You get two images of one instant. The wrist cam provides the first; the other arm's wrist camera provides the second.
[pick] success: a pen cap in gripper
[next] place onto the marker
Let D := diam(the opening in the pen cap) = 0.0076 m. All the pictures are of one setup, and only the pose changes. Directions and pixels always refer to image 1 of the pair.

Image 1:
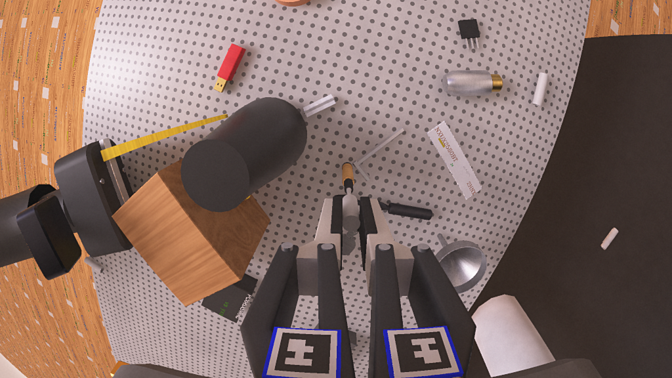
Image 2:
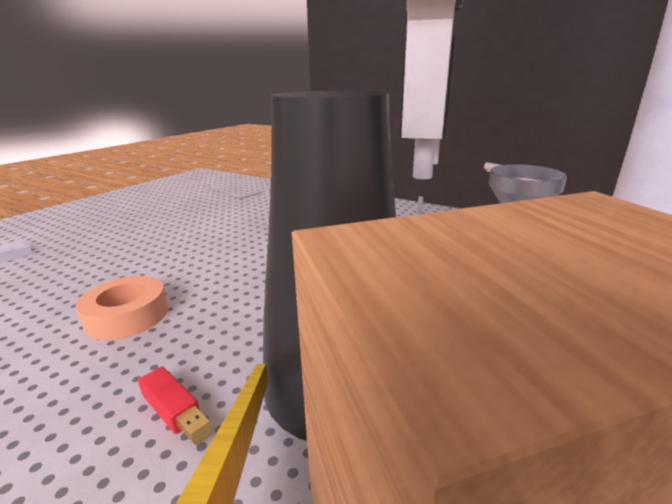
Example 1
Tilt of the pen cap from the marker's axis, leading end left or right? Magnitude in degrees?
0°
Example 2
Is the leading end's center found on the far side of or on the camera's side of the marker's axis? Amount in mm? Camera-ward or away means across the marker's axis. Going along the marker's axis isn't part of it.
0.0 mm
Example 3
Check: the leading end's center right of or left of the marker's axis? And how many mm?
0.0 mm
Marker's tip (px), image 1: (349, 195)
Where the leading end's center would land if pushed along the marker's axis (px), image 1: (349, 195)

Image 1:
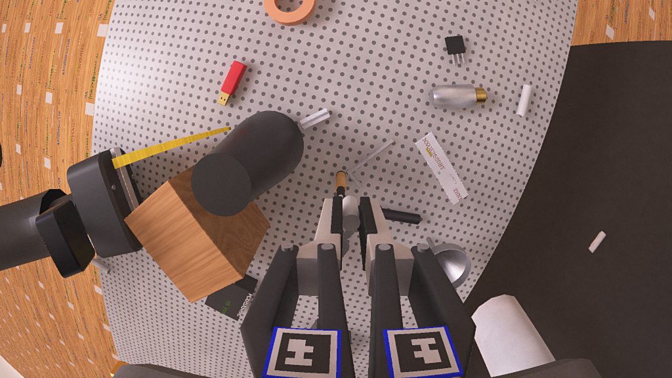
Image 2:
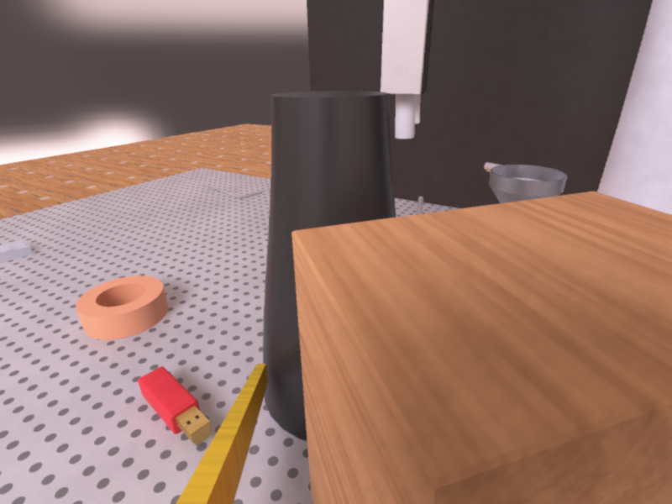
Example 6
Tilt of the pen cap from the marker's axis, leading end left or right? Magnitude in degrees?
0°
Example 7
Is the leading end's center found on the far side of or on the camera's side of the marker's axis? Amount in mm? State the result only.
10.4 mm to the camera's side
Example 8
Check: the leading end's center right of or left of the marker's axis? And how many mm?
6.0 mm right
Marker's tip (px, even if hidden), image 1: (340, 201)
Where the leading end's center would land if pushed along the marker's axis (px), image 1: (348, 187)

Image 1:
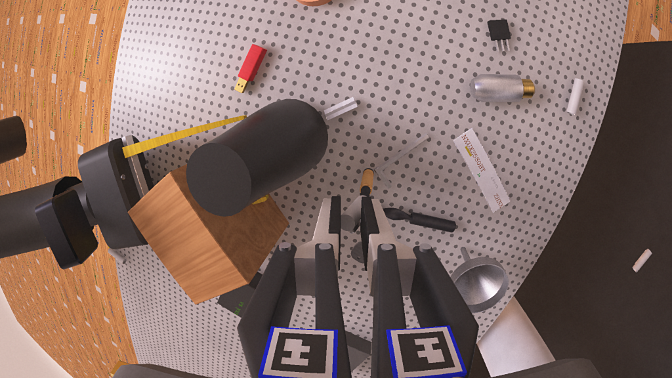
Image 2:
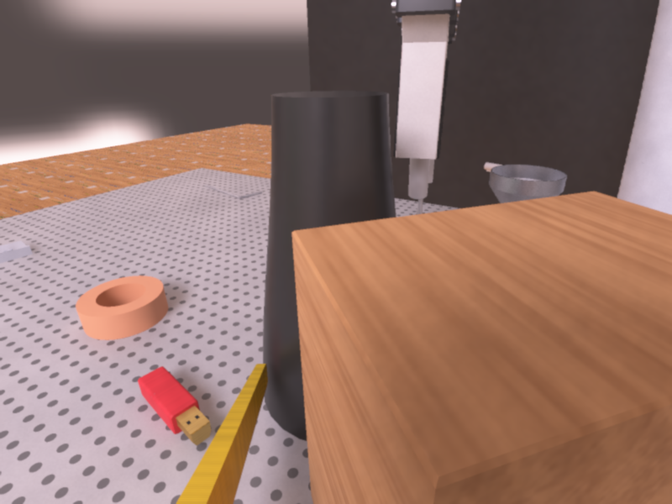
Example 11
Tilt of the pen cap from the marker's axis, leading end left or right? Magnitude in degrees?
13° right
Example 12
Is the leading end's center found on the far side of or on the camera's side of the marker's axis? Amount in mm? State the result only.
1.6 mm to the camera's side
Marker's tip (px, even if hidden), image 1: (363, 204)
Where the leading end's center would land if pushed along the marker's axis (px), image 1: (363, 201)

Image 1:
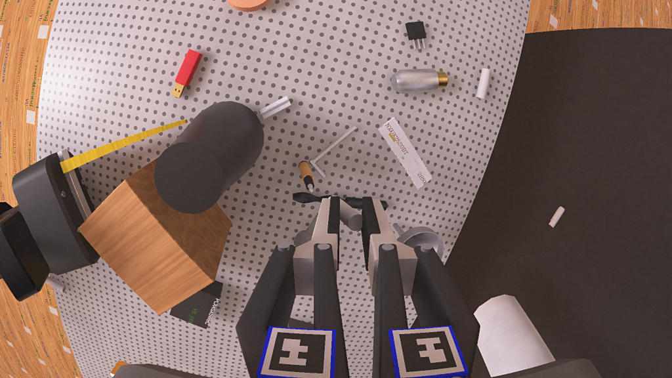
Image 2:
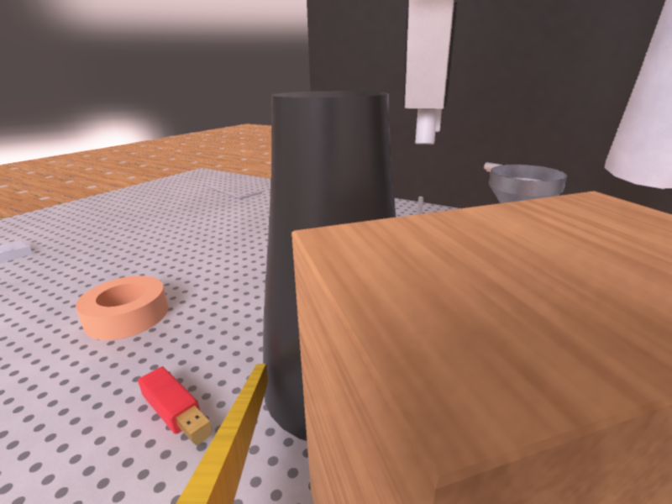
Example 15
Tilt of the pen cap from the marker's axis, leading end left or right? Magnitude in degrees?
13° left
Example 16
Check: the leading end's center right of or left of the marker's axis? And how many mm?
10.3 mm right
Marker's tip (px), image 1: (311, 190)
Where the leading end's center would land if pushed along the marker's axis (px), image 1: (326, 189)

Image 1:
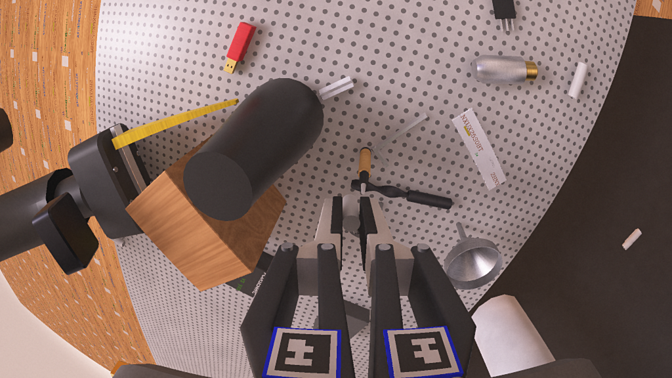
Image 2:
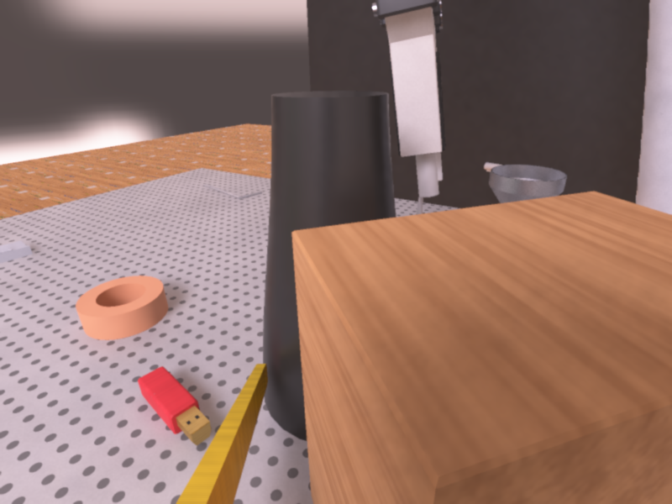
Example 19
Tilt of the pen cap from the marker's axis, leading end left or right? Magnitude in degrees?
5° left
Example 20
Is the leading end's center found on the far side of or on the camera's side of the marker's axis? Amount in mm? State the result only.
4.7 mm to the far side
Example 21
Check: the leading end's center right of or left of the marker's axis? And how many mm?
7.8 mm left
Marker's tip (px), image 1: (362, 193)
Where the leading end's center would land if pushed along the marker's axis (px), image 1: (350, 198)
